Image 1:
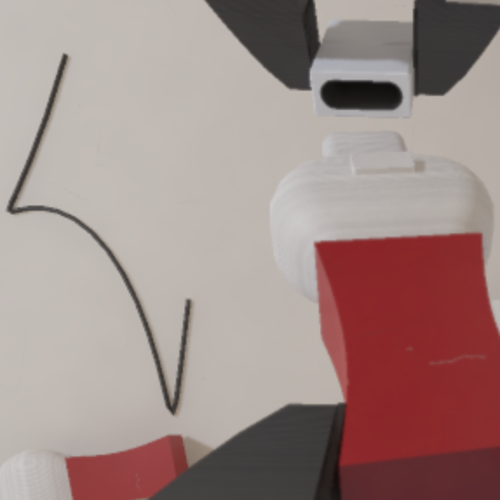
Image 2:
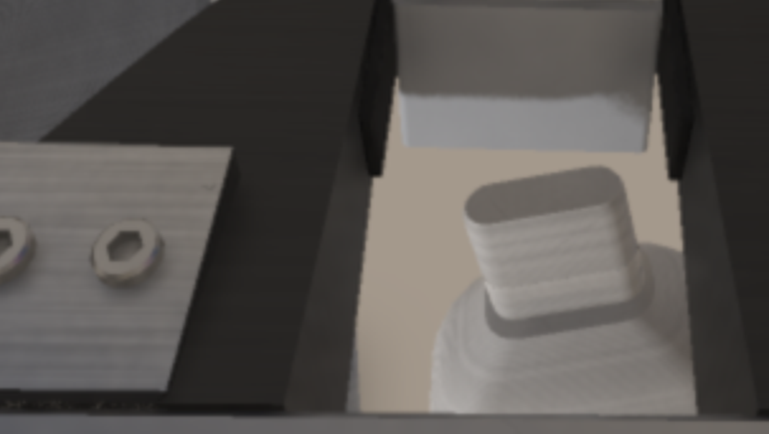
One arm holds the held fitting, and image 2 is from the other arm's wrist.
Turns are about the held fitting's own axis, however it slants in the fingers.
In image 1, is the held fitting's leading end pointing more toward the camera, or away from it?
away
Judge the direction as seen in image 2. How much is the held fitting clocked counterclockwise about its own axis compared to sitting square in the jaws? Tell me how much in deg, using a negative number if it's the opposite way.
3.3
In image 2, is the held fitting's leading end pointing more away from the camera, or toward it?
toward
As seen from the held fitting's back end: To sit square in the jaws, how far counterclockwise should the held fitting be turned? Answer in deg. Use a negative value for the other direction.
3.3
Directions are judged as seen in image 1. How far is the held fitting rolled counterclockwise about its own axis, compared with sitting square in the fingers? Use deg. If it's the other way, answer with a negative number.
-3.3
